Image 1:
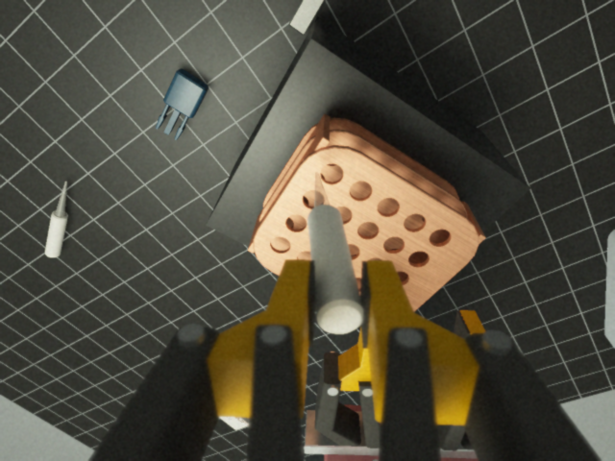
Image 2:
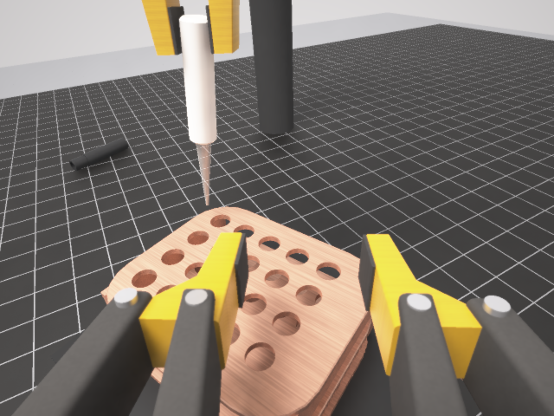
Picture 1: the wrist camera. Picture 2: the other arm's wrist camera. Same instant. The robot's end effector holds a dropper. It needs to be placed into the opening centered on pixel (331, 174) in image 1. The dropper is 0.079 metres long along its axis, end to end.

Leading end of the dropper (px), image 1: (316, 173)
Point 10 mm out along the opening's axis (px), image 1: (331, 185)
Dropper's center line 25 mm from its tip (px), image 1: (322, 205)
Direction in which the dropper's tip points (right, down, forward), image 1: [-0.05, -0.55, 0.83]
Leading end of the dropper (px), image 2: (207, 204)
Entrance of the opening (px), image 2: (220, 220)
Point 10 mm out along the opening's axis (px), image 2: (217, 203)
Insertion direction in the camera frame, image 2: [0.04, 0.81, 0.59]
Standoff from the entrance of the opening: 6.8 mm
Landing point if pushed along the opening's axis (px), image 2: (209, 216)
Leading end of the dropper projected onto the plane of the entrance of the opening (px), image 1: (317, 166)
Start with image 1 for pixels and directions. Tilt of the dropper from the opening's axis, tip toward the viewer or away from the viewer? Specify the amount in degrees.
Away, 1 degree
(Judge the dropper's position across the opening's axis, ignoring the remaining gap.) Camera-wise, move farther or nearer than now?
Farther
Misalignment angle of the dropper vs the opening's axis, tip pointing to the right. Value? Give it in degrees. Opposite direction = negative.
-6
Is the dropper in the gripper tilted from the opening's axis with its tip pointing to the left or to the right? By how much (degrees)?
Left, 6 degrees
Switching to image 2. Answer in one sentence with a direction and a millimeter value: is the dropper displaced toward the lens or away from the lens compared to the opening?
It is displaced 5.3 mm away from the lens.
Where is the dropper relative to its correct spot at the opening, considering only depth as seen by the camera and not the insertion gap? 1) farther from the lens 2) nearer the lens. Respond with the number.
1
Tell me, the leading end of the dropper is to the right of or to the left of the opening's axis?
Left
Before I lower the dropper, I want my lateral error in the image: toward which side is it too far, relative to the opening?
The left.
